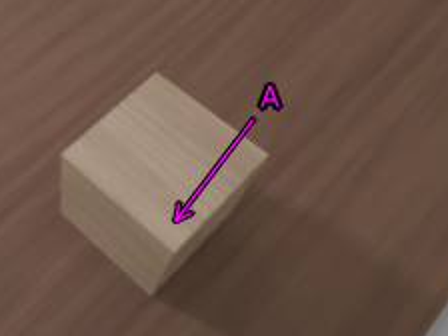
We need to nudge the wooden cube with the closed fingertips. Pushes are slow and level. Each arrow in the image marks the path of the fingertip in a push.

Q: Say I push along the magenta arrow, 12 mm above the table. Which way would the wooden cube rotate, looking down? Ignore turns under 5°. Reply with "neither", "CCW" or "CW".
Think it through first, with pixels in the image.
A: The push goes from (253, 119) to (175, 220).
In the image, it goes mostly down.
The center of mass is at (153, 186). Projected to the push's height, it's at (149, 199).
The push's line passes right of the center of mass.
Pushing down, right of the center of mass, turns it clockwise.
Answer: CW
